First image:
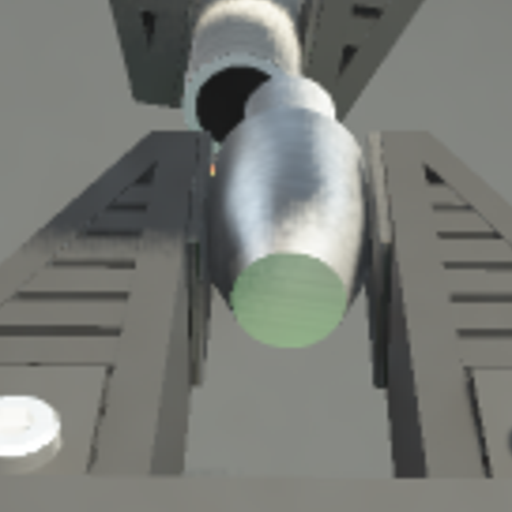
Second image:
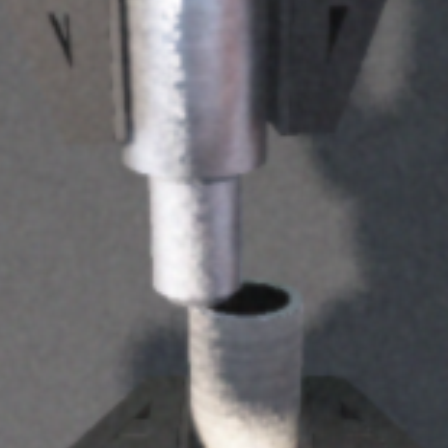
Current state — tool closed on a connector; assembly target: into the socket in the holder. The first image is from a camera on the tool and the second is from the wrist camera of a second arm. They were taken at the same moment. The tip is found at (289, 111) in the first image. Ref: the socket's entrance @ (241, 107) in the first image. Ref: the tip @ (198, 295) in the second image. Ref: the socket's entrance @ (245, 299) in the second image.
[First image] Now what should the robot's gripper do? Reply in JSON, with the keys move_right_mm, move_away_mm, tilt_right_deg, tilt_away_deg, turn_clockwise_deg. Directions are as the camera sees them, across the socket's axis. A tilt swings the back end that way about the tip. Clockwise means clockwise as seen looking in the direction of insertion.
{"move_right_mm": -4.9, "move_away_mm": 0.1, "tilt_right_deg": 0, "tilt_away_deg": 0, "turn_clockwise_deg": 0}
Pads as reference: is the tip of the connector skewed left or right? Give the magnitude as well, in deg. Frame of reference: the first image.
0°
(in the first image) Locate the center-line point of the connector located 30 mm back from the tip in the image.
(289, 263)
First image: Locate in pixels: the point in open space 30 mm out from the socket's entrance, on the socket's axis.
(229, 258)
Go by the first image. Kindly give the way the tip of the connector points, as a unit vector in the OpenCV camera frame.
[0.02, -0.49, 0.87]
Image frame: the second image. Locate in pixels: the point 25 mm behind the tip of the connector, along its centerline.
(192, 36)
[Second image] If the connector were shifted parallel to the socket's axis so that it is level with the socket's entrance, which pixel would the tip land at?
(198, 301)
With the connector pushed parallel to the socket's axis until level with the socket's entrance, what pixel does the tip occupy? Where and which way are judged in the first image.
(289, 108)
